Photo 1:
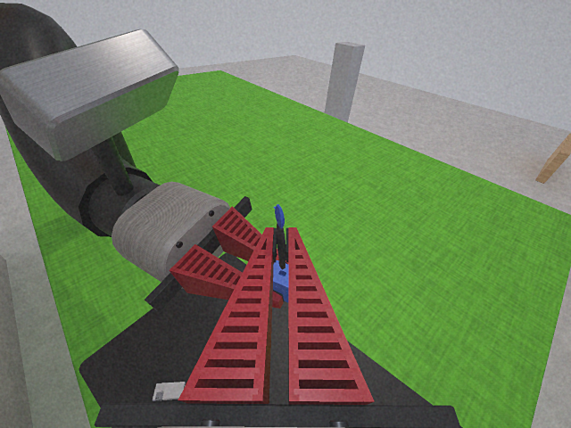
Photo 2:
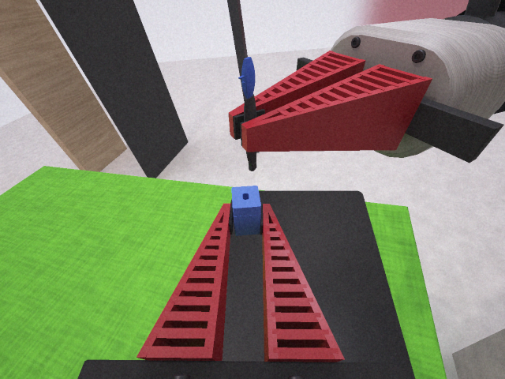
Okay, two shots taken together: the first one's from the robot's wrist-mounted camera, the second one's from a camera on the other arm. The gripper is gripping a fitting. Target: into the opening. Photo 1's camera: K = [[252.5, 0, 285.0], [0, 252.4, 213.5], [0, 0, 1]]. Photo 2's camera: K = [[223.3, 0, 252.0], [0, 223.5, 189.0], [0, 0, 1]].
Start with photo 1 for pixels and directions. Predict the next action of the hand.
Tilt the fitting's back end 3 deg to the near side, pivoting on its tip. Turn it 38 deg counterclockwise, as seen from its back end. Shift the fitting 5 mm to the far side. Then push it straight in.
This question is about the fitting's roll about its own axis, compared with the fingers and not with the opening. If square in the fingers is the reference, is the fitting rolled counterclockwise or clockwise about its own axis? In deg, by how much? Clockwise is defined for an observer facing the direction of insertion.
Hard to tell from this view: somewhere between 22 deg counterclockwise and 59 deg counterclockwise. A closer look or another angle would help.
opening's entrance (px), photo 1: x=282, y=273
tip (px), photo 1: x=282, y=266
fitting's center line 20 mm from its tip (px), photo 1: x=281, y=245
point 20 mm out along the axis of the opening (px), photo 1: x=281, y=256
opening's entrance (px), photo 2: x=245, y=196
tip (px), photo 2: x=252, y=168
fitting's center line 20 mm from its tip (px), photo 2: x=251, y=132
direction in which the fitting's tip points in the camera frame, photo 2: [0.04, 0.71, 0.71]
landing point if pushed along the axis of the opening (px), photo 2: x=252, y=193
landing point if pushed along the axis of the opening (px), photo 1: x=282, y=279
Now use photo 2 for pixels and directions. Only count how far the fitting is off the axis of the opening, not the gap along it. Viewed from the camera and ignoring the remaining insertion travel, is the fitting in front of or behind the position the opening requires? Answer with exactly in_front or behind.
behind
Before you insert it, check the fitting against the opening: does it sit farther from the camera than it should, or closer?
Farther
